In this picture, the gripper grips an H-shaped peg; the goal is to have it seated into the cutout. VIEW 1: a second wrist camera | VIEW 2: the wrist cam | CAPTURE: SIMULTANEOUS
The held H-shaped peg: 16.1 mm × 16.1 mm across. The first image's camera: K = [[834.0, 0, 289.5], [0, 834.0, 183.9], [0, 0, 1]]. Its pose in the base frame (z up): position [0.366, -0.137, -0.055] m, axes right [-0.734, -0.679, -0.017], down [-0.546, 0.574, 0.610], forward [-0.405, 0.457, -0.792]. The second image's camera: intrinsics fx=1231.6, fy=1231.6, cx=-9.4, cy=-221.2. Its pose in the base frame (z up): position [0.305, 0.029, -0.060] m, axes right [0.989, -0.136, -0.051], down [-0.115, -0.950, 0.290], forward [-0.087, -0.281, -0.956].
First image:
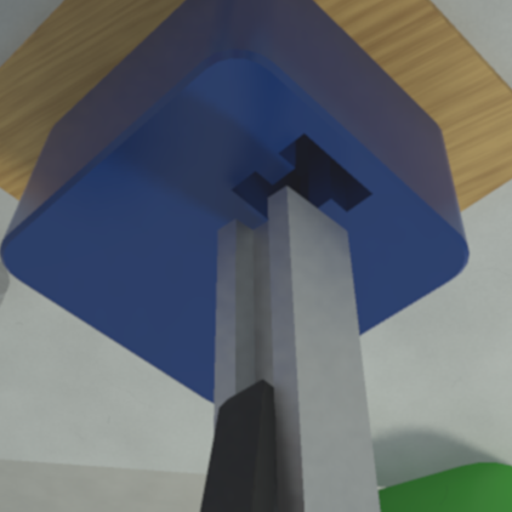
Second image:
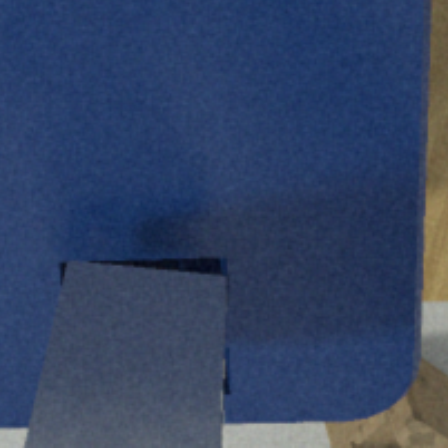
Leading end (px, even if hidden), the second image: [146, 332]
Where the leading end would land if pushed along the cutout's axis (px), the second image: [142, 292]
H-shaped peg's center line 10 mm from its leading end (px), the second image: [137, 401]
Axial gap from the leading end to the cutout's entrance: 6 mm
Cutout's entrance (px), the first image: [302, 191]
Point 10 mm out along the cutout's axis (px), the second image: [152, 399]
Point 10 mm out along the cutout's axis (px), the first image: [301, 228]
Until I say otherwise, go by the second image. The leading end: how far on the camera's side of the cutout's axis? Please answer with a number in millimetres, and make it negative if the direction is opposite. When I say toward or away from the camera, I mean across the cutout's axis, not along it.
5
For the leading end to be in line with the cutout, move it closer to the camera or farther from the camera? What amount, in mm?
Farther, 5 mm
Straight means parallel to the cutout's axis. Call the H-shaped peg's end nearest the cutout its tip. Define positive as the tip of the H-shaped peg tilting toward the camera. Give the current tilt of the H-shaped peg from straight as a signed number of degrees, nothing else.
-4
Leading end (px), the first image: [282, 228]
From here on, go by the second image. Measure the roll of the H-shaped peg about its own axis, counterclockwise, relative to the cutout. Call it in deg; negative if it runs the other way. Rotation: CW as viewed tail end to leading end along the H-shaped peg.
-2
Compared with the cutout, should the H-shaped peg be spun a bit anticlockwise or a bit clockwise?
anticlockwise
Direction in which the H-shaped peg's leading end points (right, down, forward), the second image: [0.20, -0.24, 0.95]
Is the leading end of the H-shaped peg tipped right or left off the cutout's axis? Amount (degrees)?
Right, 8°
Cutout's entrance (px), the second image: [146, 329]
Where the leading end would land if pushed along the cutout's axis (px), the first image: [283, 206]
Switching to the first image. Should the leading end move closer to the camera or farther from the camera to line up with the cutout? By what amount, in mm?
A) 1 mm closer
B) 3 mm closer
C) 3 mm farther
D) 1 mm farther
B
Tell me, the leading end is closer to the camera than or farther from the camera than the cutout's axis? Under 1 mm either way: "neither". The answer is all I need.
Farther
